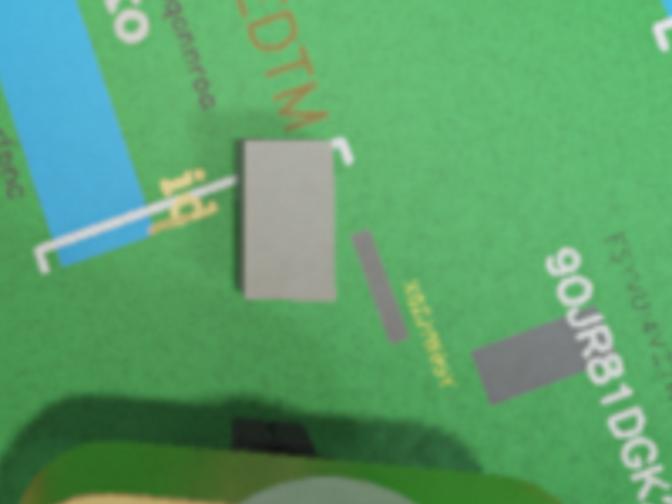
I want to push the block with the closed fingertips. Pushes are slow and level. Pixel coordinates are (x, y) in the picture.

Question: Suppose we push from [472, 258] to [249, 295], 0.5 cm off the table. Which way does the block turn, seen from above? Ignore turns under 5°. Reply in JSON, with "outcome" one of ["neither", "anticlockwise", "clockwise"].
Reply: {"outcome": "clockwise"}

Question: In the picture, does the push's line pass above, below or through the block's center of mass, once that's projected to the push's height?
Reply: Below it

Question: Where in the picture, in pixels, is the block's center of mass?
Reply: [283, 215]

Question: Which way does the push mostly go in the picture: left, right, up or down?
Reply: left
